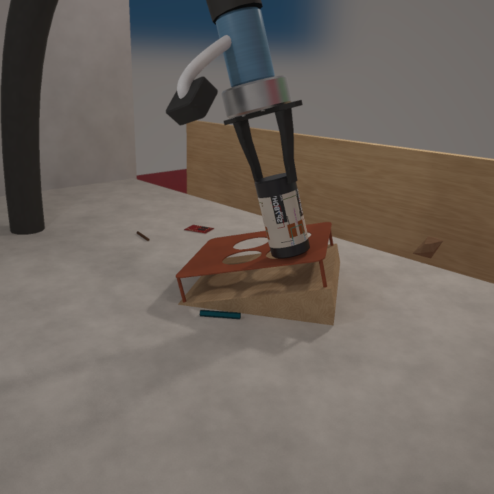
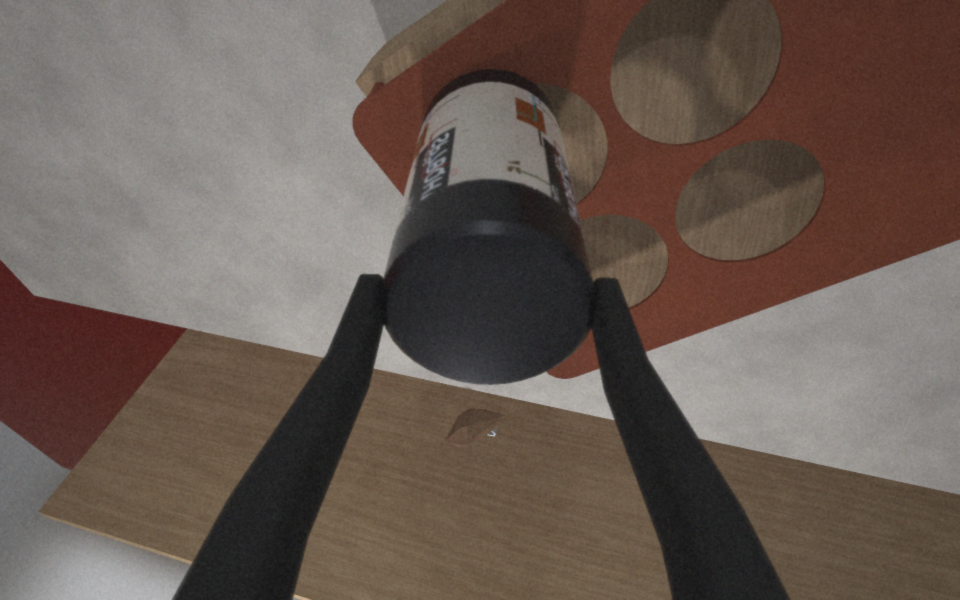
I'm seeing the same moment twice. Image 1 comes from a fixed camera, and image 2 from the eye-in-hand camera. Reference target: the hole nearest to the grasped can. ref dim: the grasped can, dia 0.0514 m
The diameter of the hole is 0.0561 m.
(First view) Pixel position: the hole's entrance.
(286, 251)

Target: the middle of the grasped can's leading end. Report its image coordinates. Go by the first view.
(291, 252)

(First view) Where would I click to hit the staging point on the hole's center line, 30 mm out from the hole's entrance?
(282, 230)

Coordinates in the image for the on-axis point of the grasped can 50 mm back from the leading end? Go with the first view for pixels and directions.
(282, 215)

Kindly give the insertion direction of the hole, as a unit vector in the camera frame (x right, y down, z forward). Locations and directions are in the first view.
[0.20, 0.94, 0.28]

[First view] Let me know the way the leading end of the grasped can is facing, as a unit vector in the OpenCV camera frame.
[0.23, 0.94, 0.24]

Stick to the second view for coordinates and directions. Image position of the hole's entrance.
(534, 157)

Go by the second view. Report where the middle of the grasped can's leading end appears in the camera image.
(490, 138)

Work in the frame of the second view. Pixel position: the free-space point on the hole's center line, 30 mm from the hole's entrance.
(534, 195)

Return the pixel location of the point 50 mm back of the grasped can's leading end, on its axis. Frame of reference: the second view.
(489, 207)

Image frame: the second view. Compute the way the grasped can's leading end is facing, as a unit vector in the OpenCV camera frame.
[0.02, -0.65, 0.76]

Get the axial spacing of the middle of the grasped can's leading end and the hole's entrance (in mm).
3.0 mm

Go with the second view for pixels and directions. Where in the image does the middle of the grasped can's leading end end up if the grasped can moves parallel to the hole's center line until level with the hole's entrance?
(491, 134)

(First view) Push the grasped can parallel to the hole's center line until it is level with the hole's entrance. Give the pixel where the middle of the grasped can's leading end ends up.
(291, 254)

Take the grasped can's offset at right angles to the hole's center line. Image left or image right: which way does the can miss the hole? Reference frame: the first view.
Image right

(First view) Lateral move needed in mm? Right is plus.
-6.1 mm

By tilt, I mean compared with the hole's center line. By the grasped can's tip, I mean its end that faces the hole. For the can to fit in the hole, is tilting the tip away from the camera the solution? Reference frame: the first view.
Yes

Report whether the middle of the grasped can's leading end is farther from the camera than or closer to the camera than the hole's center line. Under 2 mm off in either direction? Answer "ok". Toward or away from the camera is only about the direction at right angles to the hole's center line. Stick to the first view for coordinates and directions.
Closer

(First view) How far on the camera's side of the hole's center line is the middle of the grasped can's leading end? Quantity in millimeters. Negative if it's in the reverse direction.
17.8

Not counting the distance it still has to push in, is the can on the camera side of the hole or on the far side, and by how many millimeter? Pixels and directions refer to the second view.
On the camera side, 8.3 mm.

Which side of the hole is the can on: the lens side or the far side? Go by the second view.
the lens side
